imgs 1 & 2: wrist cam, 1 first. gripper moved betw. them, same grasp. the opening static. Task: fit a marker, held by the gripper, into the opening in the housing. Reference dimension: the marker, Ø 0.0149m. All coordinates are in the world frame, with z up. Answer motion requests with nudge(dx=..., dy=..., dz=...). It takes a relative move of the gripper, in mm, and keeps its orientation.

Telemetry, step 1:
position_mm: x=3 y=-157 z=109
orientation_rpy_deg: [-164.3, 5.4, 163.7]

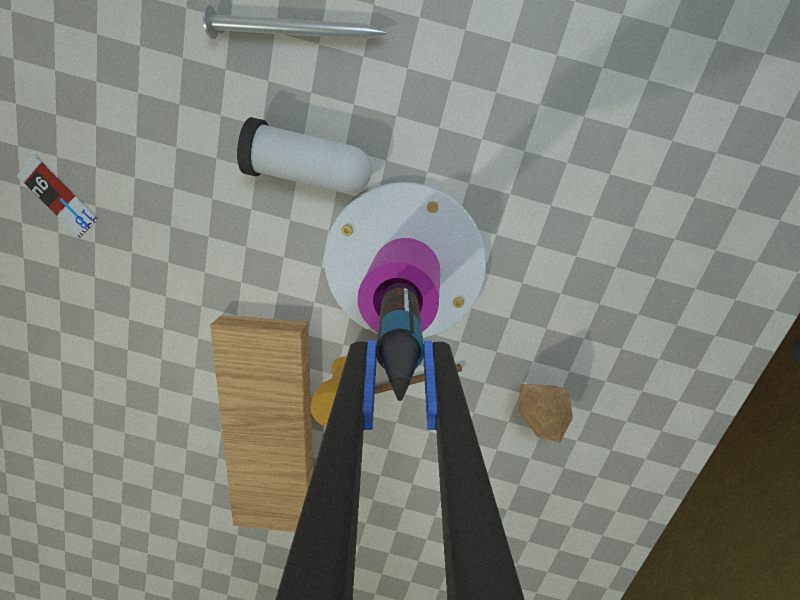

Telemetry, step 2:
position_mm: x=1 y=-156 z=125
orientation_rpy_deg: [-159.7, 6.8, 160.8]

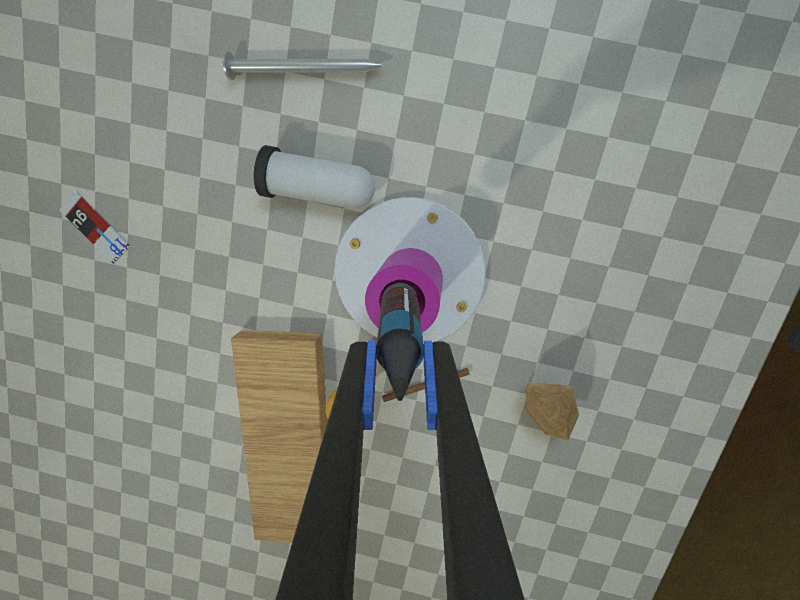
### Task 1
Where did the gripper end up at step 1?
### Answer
x=3 y=-157 z=109
